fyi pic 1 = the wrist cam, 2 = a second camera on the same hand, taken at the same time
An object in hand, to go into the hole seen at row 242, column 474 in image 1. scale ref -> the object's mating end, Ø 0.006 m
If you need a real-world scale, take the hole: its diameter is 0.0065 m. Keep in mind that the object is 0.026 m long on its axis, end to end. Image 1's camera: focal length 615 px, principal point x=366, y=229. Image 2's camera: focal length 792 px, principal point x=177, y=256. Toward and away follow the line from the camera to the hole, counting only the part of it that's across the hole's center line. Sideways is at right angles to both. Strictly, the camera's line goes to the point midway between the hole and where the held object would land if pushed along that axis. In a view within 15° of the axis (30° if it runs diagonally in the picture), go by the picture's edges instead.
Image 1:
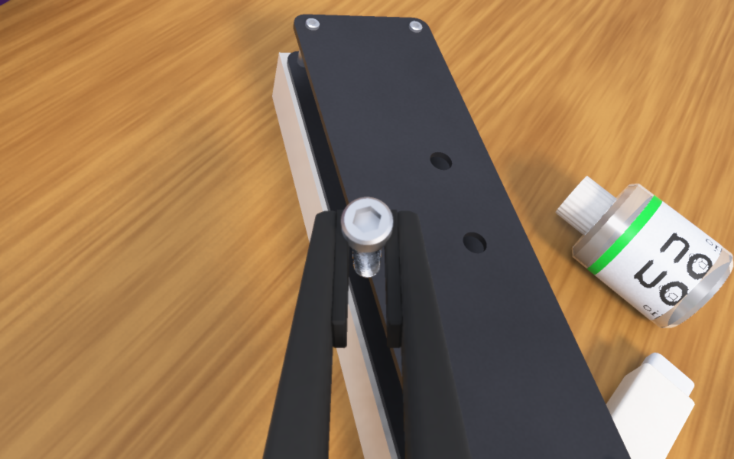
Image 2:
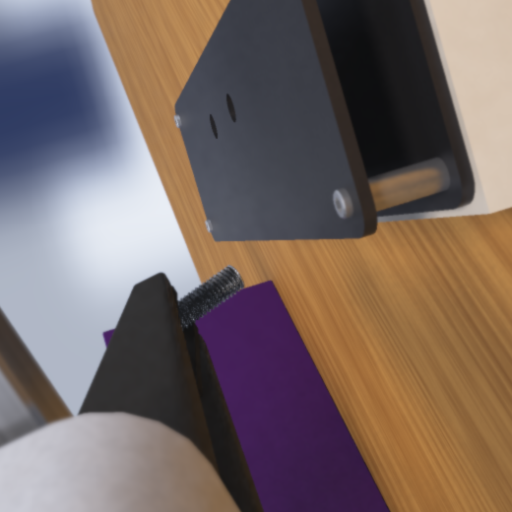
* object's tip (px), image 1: x=367, y=264
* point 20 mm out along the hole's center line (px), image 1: x=507, y=196
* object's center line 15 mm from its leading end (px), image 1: x=367, y=240
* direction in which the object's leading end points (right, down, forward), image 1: [0.00, 0.37, 0.93]
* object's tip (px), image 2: x=236, y=275
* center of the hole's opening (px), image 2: x=231, y=108
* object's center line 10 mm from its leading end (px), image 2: x=198, y=302
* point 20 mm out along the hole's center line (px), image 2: x=143, y=133
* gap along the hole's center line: 11 mm
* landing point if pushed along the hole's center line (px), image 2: x=284, y=261
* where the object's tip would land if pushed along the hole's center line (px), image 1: x=356, y=288

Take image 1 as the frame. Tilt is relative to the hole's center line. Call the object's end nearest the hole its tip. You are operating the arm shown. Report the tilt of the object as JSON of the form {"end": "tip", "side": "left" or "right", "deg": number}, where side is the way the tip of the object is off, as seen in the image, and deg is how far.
{"end": "tip", "side": "right", "deg": 5}

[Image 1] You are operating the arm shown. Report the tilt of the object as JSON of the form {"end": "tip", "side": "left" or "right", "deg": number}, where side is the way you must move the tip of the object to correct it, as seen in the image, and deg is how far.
{"end": "tip", "side": "left", "deg": 5}

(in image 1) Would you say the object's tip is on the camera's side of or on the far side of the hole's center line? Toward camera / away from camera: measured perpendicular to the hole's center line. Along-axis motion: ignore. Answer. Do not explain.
camera's side

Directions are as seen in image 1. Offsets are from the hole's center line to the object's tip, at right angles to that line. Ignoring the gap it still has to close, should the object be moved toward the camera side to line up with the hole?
No

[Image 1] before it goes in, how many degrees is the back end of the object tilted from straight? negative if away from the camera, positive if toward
+18°

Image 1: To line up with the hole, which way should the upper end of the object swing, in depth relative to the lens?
Away from the lens

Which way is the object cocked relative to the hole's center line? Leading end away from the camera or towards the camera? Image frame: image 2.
away

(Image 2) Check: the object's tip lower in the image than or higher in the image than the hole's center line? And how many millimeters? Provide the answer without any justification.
35 mm lower

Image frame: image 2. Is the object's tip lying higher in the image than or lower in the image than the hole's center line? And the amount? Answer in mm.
35 mm lower
